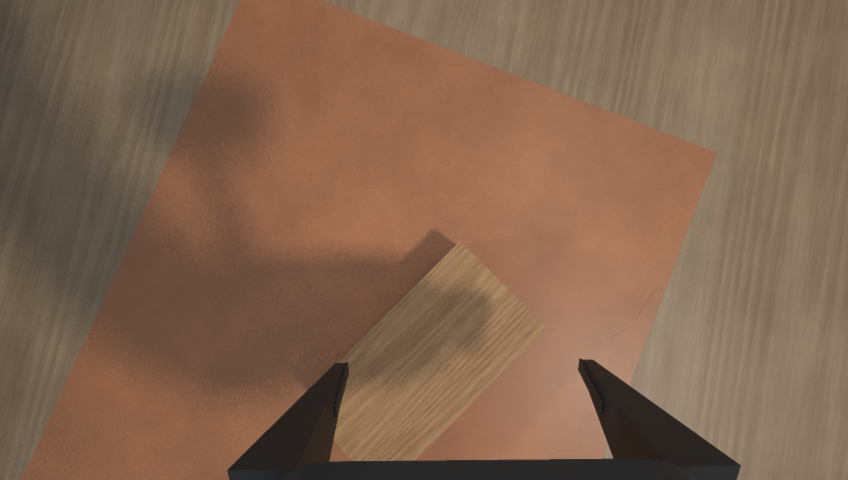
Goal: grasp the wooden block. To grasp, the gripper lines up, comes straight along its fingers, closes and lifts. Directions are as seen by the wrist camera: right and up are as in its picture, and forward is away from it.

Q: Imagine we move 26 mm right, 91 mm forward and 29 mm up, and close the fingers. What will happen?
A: A finger hits the wooden block on the way in.

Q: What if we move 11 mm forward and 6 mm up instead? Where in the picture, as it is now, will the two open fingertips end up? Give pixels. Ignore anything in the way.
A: (353, 345) and (568, 342)

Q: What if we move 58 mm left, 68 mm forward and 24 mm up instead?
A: (262, 285) and (424, 282)
